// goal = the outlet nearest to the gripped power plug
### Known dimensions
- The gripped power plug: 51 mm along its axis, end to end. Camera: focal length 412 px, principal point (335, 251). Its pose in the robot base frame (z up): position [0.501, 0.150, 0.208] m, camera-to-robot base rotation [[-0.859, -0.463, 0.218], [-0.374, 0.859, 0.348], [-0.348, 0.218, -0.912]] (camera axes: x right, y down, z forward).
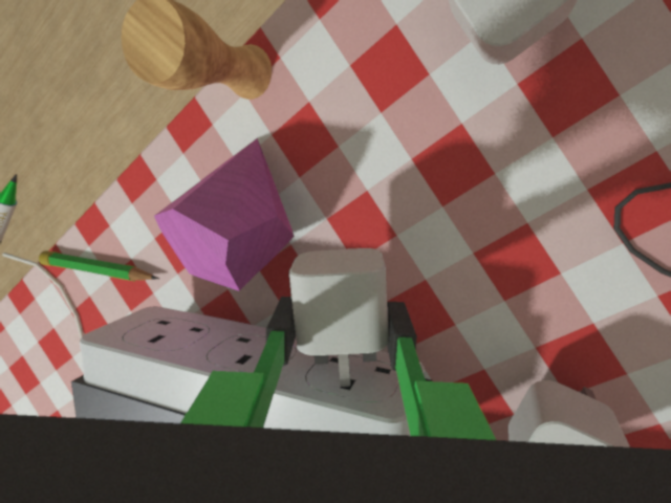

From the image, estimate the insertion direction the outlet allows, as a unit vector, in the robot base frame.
[-0.36, 0.93, 0.00]
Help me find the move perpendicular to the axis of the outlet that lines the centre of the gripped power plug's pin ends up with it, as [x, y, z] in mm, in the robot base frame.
[-2.6, -1.0, -2.9]
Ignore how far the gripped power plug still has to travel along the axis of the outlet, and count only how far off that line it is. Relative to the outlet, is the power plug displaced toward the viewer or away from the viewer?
Toward the viewer
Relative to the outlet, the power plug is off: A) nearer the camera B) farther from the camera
A
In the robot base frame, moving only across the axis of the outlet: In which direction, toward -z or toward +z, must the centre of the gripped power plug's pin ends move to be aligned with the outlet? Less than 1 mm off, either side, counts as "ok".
-z
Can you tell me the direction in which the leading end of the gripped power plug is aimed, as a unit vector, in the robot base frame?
[-0.45, 0.89, -0.04]
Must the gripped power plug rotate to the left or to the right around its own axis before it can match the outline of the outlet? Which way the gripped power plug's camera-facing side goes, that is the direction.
left
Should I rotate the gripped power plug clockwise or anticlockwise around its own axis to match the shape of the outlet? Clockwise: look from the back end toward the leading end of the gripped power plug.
clockwise
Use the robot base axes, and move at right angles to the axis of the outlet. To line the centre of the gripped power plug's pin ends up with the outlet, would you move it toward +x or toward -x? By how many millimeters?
2.6 mm -x
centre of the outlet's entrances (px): (353, 375)
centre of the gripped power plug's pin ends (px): (345, 372)
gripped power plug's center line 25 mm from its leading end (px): (341, 319)
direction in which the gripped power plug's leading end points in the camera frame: [0.07, 0.97, 0.25]
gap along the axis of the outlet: 2.5 mm
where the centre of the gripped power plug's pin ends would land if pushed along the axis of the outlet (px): (345, 377)
